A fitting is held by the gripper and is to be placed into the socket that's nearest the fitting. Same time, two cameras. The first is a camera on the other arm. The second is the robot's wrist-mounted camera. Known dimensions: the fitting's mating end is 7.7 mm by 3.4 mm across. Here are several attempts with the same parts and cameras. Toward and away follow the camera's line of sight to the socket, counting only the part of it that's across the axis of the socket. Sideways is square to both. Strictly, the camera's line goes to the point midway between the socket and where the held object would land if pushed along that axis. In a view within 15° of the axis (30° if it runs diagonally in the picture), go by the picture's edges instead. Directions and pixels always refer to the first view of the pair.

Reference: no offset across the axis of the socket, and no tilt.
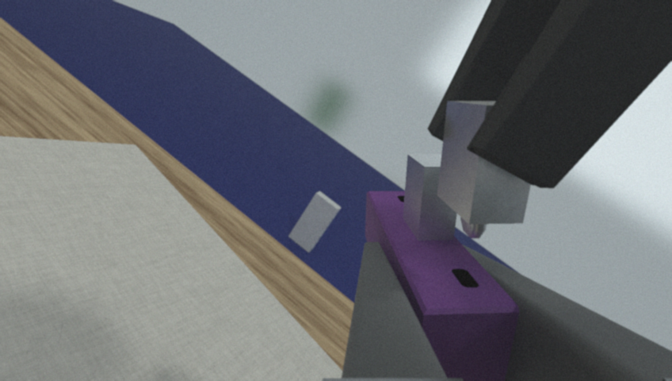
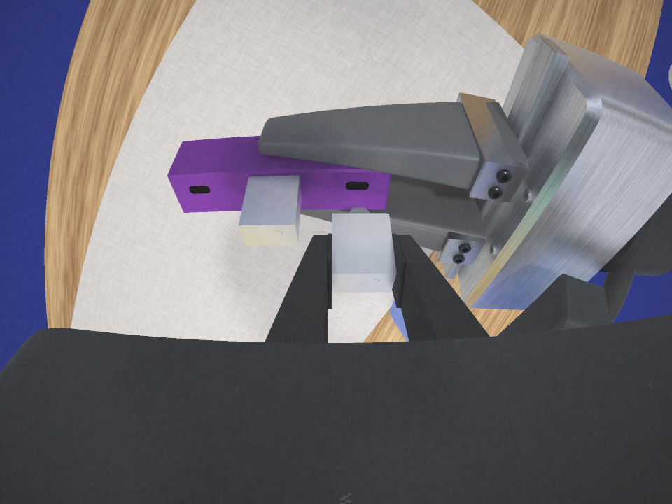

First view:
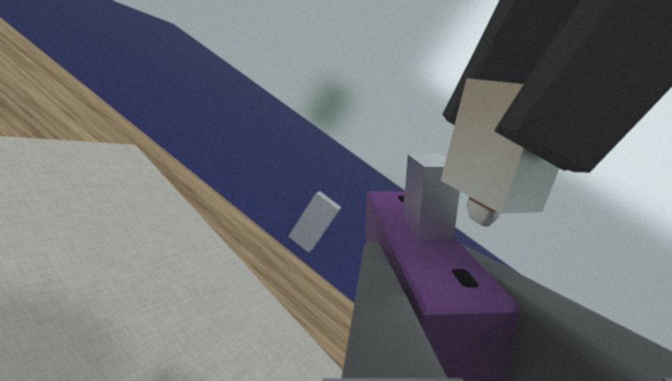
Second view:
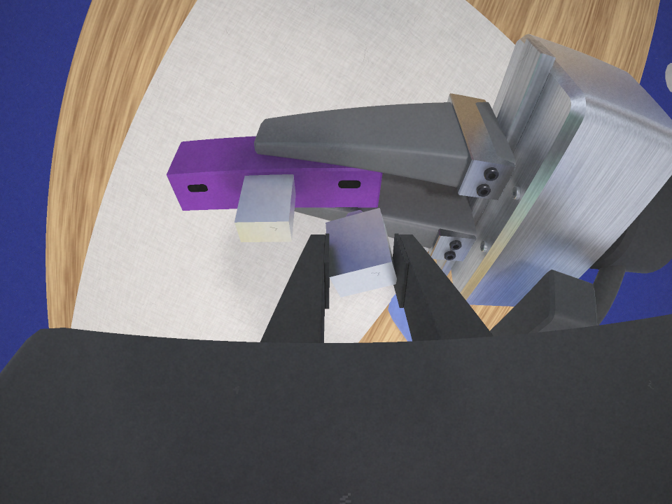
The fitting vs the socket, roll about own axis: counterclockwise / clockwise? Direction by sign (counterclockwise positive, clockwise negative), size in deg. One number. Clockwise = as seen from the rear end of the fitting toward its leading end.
17.5

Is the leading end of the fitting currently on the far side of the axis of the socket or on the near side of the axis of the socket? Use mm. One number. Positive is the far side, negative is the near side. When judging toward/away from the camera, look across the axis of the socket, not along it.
-1

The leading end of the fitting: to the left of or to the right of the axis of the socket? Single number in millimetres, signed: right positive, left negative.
1

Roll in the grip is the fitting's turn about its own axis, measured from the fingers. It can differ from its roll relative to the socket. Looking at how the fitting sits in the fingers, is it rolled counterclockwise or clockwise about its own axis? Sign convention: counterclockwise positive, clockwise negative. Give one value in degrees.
17.7

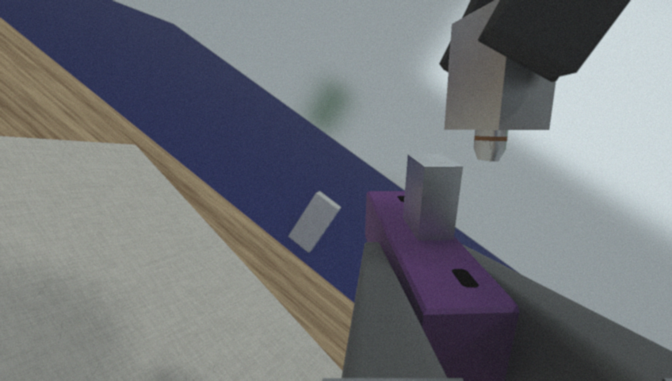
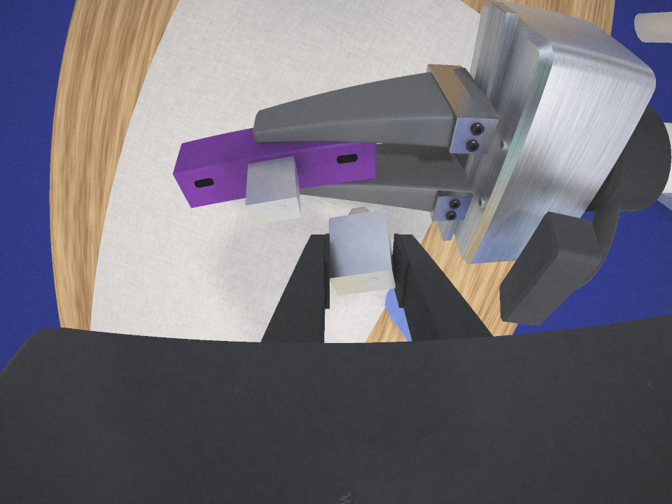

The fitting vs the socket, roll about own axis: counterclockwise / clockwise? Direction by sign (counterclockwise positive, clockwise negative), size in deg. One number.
9.7

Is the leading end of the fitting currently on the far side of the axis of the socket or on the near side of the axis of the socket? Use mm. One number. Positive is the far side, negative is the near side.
1

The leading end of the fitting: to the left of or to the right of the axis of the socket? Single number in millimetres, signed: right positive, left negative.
1

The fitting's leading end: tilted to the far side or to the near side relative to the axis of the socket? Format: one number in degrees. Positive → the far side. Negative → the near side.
-5.9

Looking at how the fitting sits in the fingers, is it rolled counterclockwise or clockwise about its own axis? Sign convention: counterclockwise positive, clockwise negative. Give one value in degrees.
14.4

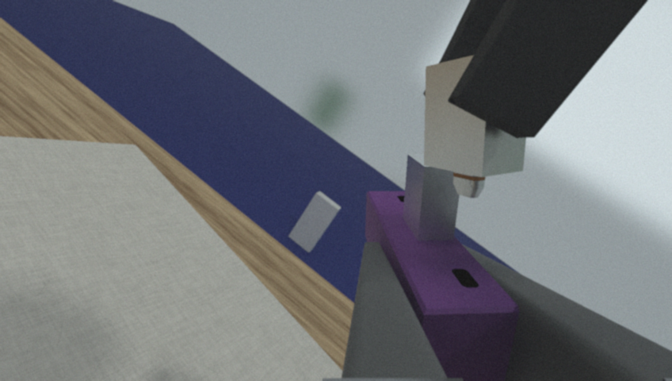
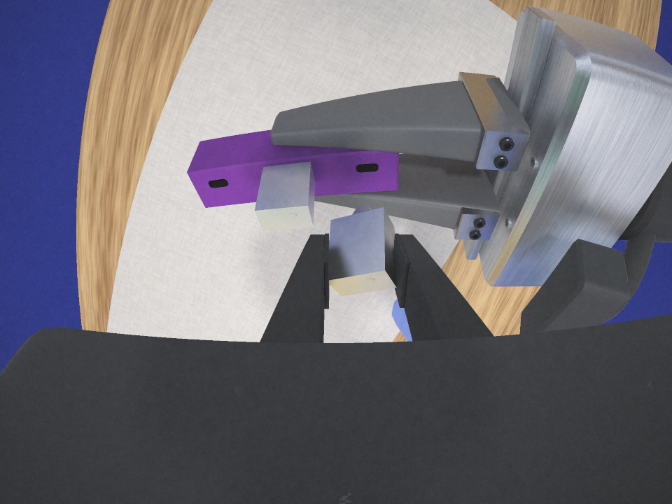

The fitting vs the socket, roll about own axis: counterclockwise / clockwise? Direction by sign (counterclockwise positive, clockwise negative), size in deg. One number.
19.1

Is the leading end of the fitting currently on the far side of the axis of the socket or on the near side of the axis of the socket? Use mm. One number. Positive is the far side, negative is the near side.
2

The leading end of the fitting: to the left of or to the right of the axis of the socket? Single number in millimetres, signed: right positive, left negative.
-2

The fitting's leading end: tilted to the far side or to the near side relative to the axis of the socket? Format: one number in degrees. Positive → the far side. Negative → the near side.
-2.4

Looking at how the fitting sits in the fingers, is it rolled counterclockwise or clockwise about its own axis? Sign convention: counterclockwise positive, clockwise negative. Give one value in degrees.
25.7

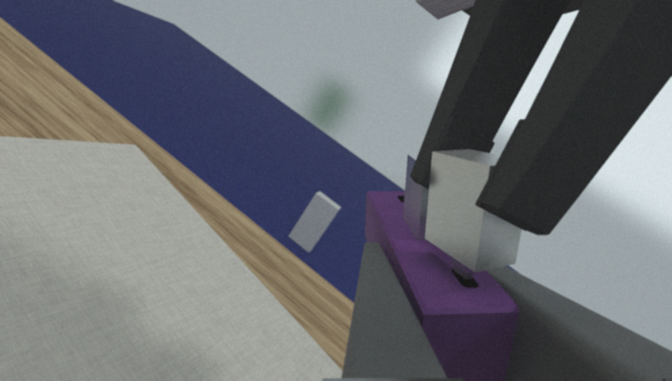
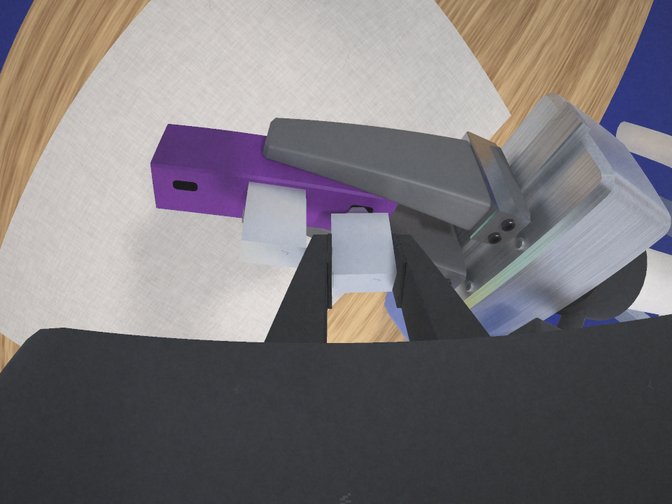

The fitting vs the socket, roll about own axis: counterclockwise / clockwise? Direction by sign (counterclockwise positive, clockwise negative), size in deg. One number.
16.2

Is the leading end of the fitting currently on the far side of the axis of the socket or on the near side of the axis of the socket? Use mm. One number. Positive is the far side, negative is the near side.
1

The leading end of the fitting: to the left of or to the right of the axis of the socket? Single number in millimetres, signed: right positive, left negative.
0

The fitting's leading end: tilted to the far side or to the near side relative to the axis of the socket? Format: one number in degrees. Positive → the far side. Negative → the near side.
-1.4

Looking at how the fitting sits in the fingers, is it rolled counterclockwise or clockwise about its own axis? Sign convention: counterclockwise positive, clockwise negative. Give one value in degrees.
0.0
